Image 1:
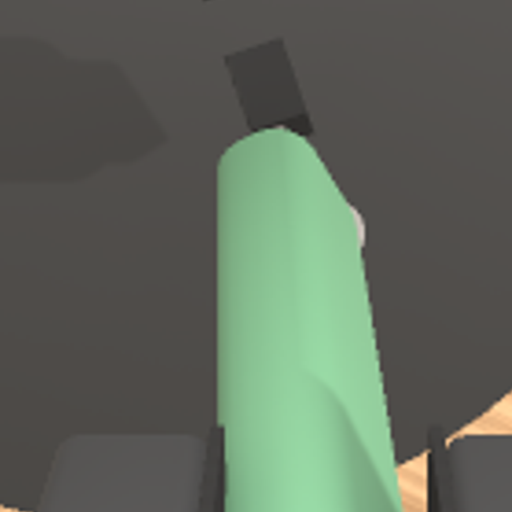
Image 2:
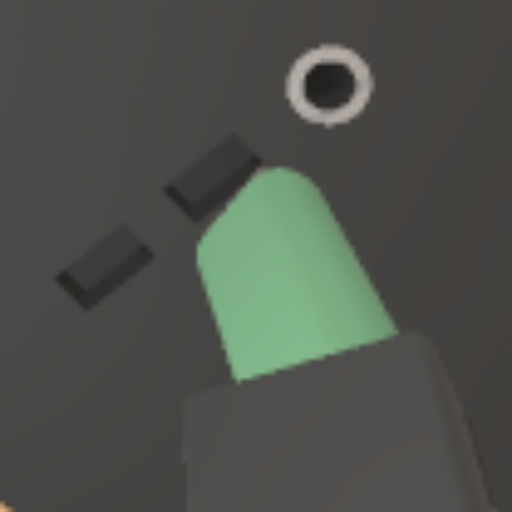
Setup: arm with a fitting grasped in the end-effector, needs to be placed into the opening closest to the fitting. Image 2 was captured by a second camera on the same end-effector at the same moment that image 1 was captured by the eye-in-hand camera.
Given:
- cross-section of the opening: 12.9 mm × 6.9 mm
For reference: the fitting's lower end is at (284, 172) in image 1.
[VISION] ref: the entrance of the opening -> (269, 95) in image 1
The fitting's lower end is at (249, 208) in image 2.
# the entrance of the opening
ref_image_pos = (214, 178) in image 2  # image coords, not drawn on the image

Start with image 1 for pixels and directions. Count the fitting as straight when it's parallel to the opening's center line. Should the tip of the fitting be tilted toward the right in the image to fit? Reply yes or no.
no
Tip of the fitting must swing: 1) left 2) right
1
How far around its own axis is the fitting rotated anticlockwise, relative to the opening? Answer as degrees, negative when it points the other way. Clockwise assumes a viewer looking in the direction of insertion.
11.1
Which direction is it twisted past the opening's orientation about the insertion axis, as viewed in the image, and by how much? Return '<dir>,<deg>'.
counterclockwise,11.1
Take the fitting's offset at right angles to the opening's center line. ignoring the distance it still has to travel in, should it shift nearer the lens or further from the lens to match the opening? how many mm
nearer the lens, 3.4 mm
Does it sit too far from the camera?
Yes.
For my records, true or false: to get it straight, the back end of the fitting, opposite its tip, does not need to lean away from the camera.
True
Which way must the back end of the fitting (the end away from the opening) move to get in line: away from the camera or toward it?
Toward it
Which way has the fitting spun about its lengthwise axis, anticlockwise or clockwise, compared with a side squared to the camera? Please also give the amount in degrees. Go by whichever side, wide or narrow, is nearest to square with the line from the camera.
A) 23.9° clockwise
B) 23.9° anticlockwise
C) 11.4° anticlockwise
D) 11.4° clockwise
B
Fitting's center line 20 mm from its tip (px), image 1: (294, 283)
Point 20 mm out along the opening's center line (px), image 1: (290, 179)
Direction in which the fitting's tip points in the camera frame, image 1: [-0.07, -0.44, 0.90]
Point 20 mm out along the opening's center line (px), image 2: (233, 250)
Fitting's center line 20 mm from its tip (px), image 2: (288, 296)
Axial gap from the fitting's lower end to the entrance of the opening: 12.2 mm
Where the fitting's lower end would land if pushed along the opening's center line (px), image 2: (237, 166)
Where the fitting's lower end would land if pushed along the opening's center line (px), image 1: (272, 122)
